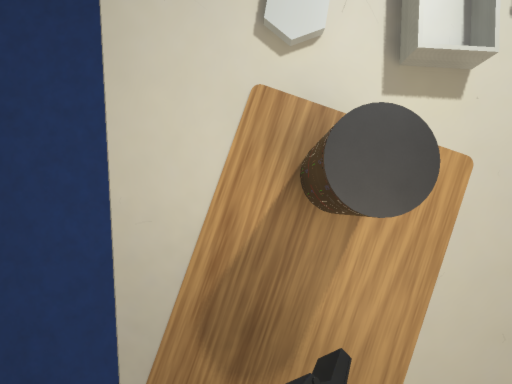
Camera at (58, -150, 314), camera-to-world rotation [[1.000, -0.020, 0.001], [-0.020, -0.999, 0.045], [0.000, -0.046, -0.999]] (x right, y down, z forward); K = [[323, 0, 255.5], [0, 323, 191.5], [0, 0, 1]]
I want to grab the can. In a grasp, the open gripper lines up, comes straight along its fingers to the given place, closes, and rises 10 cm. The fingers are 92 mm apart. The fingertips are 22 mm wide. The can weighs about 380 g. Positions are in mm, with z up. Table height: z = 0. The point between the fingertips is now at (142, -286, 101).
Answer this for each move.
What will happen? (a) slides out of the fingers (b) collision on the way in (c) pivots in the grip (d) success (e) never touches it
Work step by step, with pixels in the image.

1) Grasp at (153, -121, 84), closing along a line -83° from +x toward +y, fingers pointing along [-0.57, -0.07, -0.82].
Open fingertips: (376, 99) and (398, 226)
Their height above the table: 84 mm
Way in: clear.
The fingers overlap it by 34 mm from their tips.
Width at the pads: 72 mm
Once gripped, the pads press on it about 5° from head-on.
Weight: about 380 g
Center of mass: (355, 169)
The pads can hold that.
Answer: d
